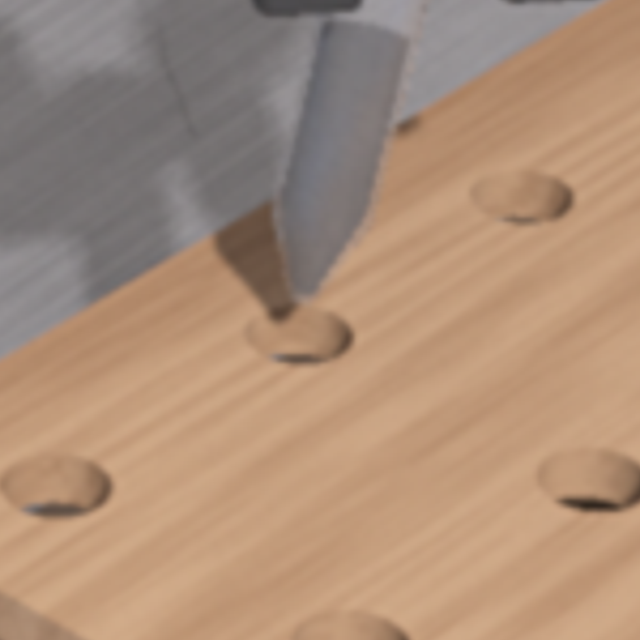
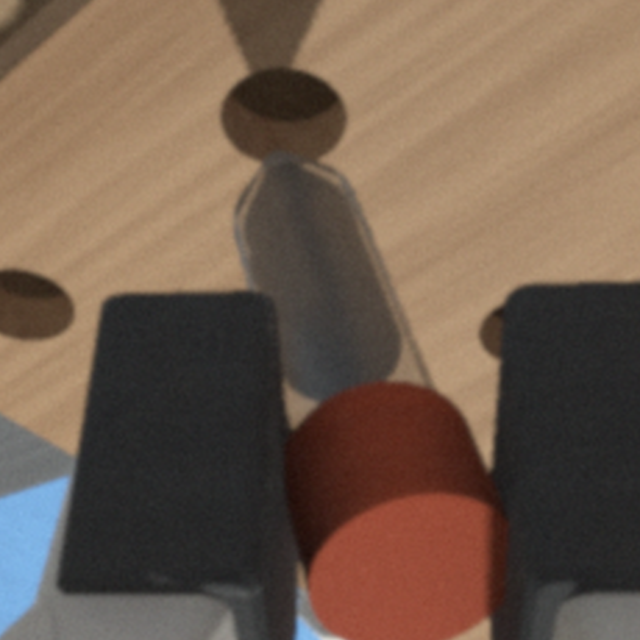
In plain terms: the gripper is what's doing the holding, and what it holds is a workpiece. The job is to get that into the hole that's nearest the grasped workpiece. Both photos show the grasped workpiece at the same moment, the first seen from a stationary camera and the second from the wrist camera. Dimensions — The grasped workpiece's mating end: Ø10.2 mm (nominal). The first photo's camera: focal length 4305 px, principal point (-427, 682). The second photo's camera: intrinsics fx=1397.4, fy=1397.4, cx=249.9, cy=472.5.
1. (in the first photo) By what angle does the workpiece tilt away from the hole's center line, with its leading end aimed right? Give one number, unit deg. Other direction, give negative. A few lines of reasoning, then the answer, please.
Leading end at (301, 300)
20 mm back along its center line: (347, 108)
If it were straight, that would be at (314, 127)
The difference has a component of 32.4 px right
At about 10.37 px/mm, that's 32.4 / 10.37 = 3.1 mm
Its rear end leans asin(3.1 / 20) = 9° that way, so its leading end points left
=> -9

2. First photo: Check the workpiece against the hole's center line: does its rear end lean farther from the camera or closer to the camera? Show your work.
If it were straight, the workpiece would be seen about 57° from end-on
It's seen about 74° from end-on
Its rear end leans 74 - 57 = 17° farther from the camera, so its leading end points closer to the camera
=> farther

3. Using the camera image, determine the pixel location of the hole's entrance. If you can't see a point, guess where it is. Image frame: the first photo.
(299, 334)

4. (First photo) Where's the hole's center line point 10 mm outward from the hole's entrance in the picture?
(305, 250)

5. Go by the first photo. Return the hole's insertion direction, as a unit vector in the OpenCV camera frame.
[0.04, 0.79, 0.62]

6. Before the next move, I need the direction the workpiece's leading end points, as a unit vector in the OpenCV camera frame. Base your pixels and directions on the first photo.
[-0.16, 0.91, 0.39]

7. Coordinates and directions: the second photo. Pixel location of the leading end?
(278, 164)

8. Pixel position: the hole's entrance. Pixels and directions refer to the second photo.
(283, 119)

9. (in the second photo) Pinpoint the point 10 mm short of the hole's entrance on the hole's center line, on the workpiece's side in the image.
(277, 202)

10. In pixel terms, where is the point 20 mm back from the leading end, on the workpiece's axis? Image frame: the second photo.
(320, 292)

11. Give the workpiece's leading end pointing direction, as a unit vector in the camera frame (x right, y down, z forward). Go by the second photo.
[-0.14, -0.63, 0.76]

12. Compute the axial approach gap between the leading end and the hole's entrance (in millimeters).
4.7

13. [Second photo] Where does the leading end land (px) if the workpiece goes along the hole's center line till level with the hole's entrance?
(281, 126)

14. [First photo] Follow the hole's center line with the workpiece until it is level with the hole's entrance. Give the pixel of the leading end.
(298, 339)

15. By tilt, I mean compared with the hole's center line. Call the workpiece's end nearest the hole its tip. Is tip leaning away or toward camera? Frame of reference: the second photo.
away

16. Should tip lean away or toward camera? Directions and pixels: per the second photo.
toward

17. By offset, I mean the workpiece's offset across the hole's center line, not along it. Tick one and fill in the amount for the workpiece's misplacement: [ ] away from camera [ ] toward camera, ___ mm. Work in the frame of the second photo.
Away from camera, 0.8 mm
